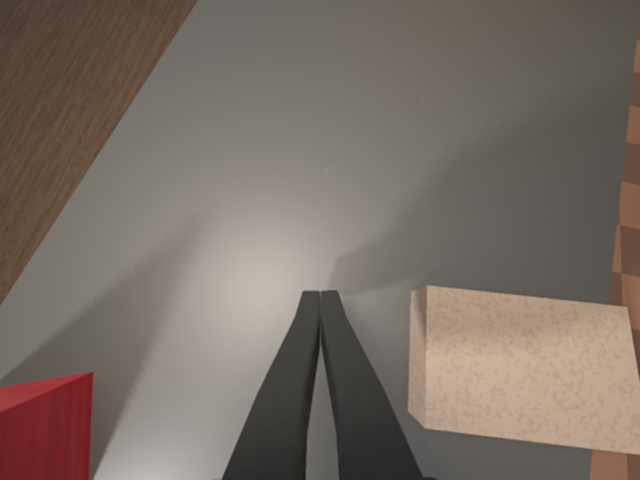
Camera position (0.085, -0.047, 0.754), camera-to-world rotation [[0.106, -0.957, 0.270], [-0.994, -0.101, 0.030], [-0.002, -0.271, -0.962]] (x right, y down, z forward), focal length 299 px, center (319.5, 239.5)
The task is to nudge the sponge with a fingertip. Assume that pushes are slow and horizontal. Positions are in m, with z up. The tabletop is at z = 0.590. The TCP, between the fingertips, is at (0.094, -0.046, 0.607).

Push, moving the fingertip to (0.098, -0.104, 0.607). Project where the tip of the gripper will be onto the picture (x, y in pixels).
(443, 308)

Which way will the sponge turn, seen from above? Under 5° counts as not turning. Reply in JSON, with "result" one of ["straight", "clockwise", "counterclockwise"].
{"result": "clockwise"}

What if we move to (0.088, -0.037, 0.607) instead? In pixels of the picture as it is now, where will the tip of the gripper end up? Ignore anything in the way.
(301, 314)

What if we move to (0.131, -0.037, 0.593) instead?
(312, 237)

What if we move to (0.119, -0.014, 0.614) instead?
(261, 244)

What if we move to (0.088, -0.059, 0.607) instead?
(346, 320)

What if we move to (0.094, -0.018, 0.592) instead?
(268, 300)
